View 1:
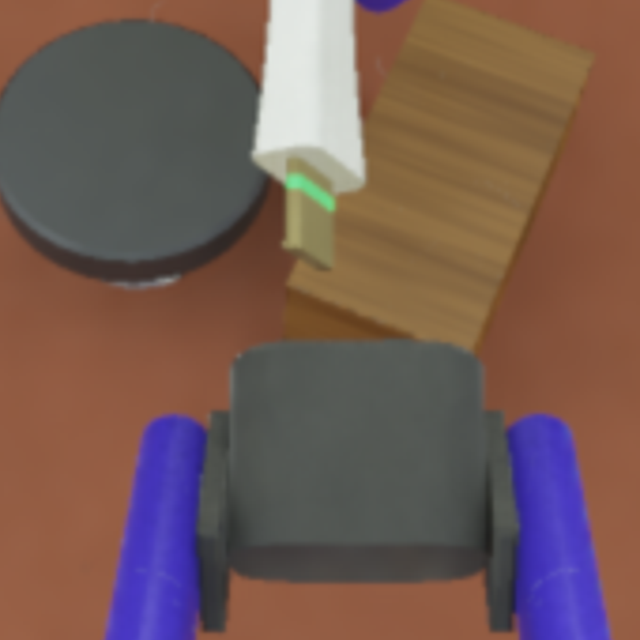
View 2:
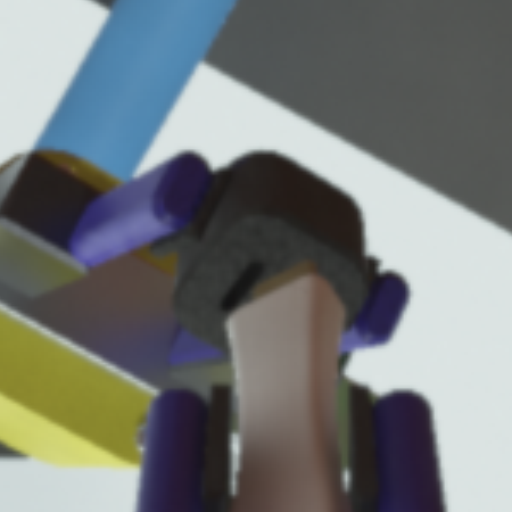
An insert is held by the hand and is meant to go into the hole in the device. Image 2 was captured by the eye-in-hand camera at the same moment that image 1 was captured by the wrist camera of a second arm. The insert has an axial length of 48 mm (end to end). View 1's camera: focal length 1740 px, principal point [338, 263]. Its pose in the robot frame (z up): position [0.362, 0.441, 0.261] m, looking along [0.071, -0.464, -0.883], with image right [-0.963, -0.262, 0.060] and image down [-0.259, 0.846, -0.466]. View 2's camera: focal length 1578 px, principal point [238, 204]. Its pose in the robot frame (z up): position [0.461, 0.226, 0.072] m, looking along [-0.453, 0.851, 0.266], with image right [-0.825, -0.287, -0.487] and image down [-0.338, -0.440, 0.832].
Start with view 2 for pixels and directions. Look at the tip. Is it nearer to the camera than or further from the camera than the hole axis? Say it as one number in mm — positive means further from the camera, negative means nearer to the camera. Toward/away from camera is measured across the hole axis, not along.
-9
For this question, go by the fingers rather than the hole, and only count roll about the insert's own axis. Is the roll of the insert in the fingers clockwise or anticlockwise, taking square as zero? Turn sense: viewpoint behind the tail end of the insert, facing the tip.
anticlockwise
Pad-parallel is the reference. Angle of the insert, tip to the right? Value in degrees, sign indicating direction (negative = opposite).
-1
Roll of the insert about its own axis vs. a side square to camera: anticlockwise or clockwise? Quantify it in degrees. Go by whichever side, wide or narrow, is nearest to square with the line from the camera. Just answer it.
29 degrees anticlockwise
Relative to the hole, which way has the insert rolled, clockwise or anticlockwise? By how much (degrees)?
25 degrees clockwise
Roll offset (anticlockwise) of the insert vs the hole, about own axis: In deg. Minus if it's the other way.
-25
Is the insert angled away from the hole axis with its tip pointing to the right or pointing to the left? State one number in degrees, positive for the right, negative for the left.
-1
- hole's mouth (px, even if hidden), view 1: [313, 369]
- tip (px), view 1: [309, 259]
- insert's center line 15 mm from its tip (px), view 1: [311, 108]
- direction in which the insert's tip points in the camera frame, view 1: [-0.01, 0.94, -0.33]
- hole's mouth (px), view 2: [242, 286]
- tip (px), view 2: [284, 277]
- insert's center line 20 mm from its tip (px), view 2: [287, 379]
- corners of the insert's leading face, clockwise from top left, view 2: [251, 287], [311, 257], [318, 267], [259, 298]
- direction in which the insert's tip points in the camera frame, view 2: [0.02, -0.46, 0.89]
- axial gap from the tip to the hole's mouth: 13 mm
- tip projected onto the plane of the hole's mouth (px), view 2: [285, 222]
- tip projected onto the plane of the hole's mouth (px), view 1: [308, 398]
